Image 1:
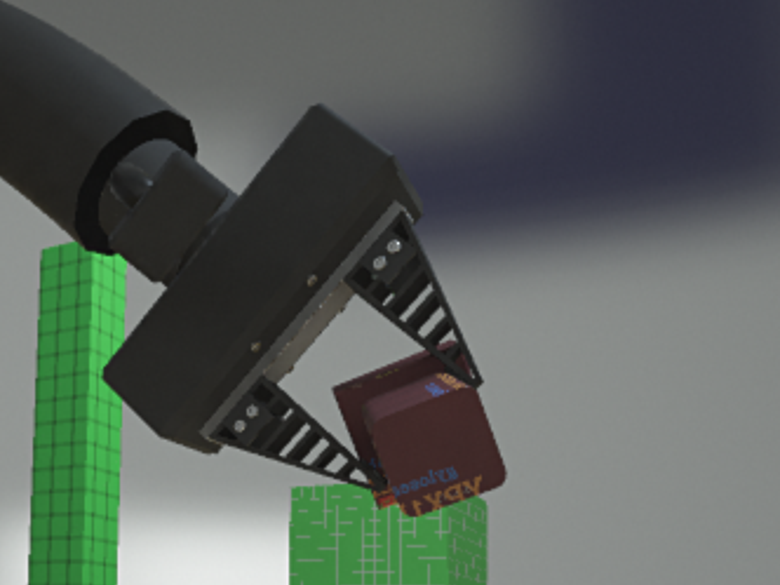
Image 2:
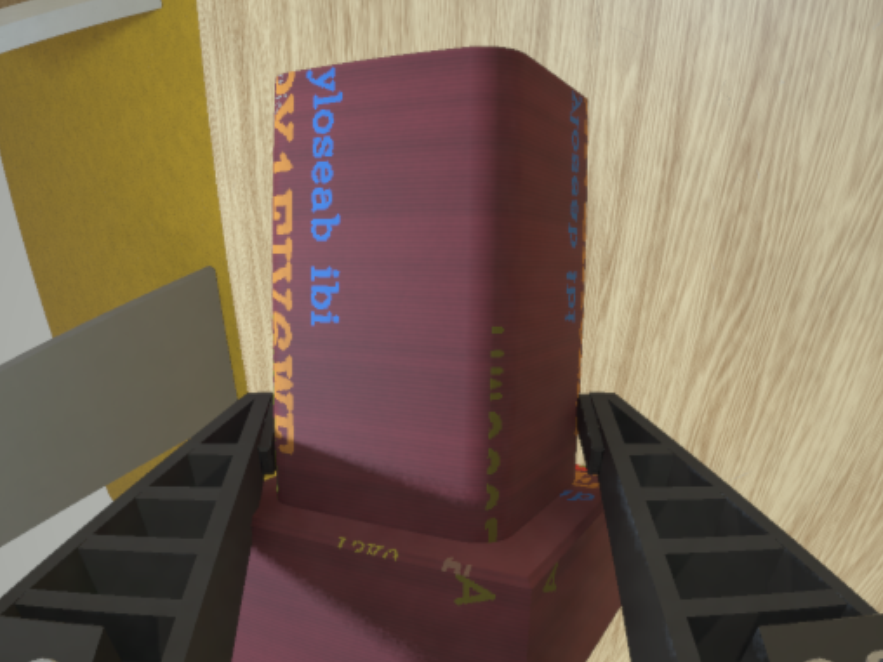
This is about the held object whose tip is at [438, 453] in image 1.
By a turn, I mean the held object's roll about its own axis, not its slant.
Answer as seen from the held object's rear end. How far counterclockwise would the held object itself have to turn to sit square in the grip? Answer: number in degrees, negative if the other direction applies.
-28
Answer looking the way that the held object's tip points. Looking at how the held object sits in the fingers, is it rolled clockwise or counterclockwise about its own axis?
Counterclockwise
